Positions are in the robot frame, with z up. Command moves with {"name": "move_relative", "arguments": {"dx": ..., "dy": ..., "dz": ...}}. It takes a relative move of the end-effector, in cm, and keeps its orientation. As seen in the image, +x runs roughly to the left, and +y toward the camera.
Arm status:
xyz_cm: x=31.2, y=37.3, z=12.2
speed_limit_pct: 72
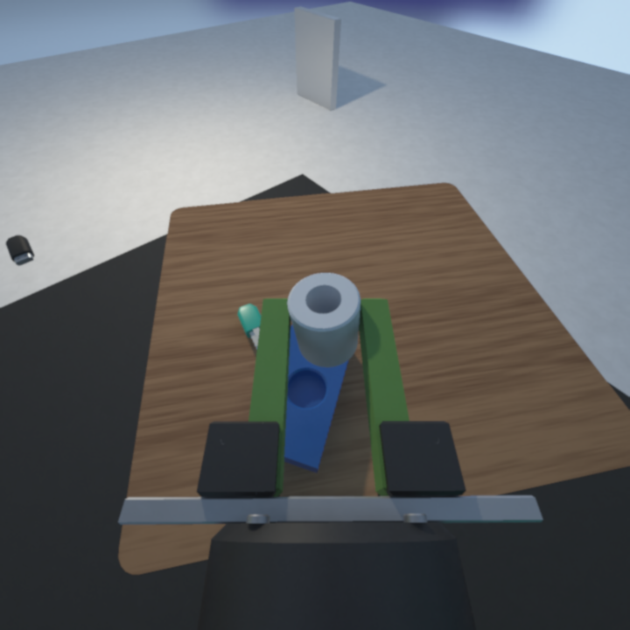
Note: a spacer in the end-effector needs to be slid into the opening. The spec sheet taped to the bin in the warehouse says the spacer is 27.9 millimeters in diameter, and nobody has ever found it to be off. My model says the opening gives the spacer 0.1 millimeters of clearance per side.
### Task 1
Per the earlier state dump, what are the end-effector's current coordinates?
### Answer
x=31.2, y=37.3, z=12.2
